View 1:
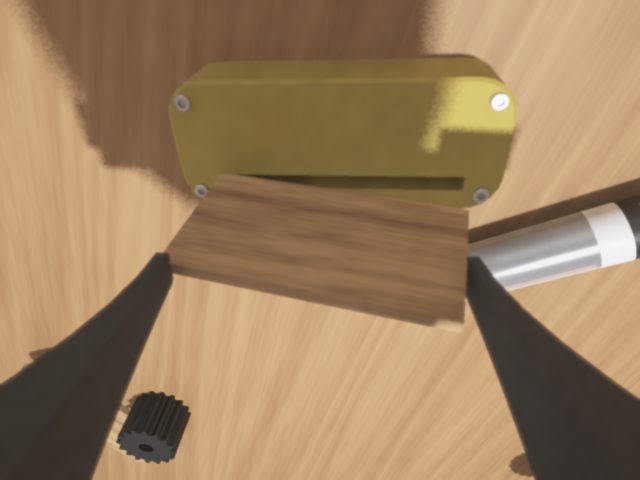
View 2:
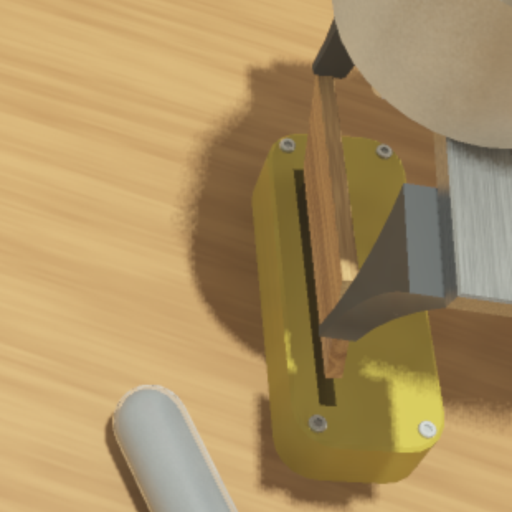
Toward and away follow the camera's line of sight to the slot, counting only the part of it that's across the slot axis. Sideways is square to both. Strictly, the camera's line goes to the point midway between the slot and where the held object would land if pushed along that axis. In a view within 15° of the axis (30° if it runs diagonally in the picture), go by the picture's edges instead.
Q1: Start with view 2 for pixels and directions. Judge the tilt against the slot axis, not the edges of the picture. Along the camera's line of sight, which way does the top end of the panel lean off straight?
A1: Away from the camera

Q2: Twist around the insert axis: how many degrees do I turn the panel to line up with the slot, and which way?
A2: 2.8°, counterclockwise

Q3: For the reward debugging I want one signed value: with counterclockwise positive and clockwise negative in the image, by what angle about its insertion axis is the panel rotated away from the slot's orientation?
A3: -2.8°

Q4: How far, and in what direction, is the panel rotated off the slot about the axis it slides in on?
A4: 2.8 degrees clockwise

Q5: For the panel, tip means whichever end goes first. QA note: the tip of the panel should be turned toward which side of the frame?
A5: Left
